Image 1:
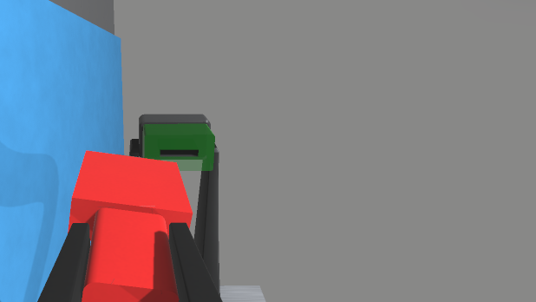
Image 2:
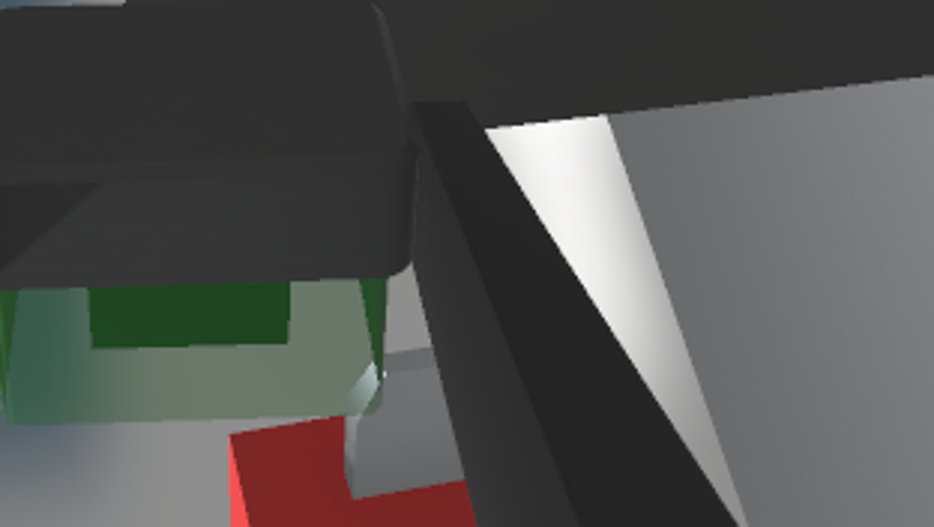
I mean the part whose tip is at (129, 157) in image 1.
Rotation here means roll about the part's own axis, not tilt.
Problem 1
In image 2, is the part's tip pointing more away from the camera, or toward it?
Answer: Toward

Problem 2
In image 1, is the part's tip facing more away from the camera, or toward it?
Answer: Away

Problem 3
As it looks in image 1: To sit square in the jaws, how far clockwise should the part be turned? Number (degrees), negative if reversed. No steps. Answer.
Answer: -9
